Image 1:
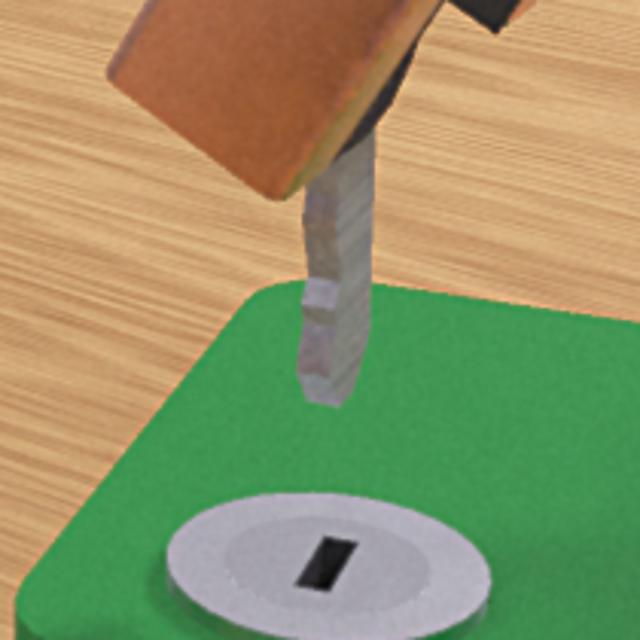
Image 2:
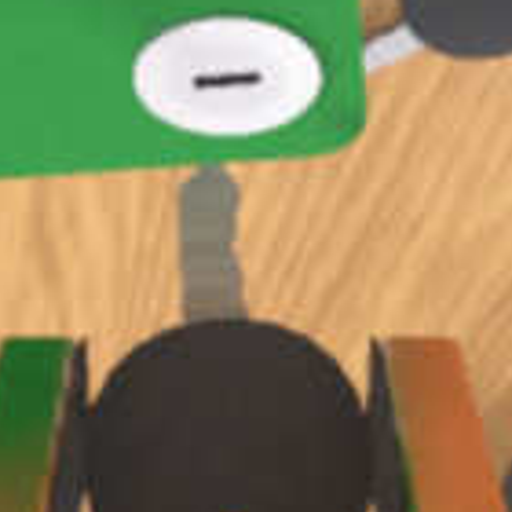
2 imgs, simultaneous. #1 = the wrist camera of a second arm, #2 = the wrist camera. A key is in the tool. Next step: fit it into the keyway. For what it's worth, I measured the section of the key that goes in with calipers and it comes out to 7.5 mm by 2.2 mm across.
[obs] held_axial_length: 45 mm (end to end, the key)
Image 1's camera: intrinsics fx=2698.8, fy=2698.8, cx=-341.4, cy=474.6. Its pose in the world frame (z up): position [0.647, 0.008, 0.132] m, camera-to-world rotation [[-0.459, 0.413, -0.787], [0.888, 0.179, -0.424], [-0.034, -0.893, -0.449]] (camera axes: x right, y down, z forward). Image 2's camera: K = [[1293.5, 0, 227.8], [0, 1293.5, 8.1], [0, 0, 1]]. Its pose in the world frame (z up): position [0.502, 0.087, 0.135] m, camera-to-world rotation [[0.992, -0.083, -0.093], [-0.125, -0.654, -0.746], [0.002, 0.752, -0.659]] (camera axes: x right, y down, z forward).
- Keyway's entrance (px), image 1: (326, 564)
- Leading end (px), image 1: (329, 396)
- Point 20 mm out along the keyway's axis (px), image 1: (351, 287)
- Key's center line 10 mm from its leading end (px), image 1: (333, 257)
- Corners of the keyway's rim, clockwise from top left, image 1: (323, 535), (359, 542), (329, 594), (292, 586)
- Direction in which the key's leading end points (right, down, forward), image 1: [0.09, 0.88, 0.47]
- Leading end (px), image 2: (210, 170)
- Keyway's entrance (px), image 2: (227, 80)
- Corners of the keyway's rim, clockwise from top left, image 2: (191, 76), (260, 70), (262, 83), (194, 89)
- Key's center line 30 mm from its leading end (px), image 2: (227, 442)
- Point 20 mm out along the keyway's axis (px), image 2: (227, 232)
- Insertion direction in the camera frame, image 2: [0.00, -0.75, 0.66]
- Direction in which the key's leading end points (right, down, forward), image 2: [-0.06, -0.77, 0.63]
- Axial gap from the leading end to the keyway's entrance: 11.3 mm
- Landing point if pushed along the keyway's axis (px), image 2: (211, 87)
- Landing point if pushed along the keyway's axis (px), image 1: (316, 548)

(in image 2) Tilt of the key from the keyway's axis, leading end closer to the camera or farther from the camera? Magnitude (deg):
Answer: Closer, 2 degrees

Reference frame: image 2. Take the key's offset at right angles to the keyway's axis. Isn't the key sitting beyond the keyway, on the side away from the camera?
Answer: Yes

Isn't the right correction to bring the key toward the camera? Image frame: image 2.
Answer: Yes

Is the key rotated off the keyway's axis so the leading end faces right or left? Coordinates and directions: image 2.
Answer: Left
